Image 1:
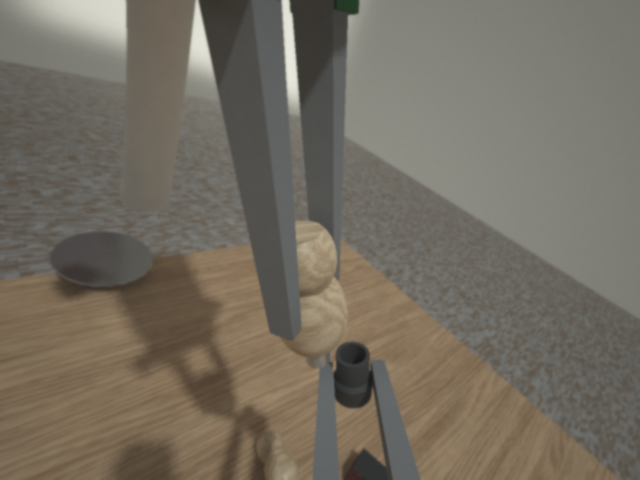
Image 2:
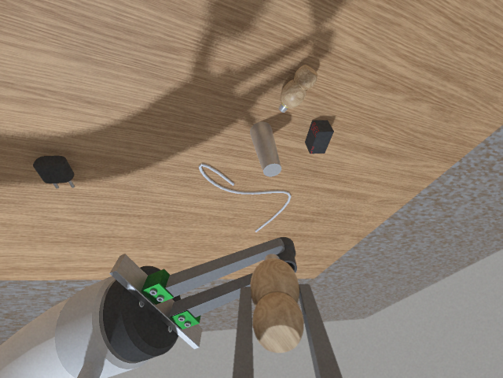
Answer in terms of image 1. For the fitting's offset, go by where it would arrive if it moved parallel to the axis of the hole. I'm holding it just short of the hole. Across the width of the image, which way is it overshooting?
To the left.
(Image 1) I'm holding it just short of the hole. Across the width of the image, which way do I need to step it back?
To the right.
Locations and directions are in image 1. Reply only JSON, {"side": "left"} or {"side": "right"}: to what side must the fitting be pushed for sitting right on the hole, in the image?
{"side": "right"}
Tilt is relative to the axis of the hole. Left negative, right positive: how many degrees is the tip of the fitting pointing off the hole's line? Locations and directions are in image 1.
5.2°
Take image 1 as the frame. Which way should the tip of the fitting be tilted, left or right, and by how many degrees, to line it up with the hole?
Left, 5.2 degrees
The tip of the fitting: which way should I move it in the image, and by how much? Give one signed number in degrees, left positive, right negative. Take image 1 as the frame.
5.2°
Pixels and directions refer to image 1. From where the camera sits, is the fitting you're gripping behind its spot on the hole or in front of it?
In front
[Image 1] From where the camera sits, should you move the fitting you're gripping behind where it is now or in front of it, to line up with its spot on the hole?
Behind
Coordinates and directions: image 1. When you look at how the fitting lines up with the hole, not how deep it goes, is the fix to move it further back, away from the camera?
Yes
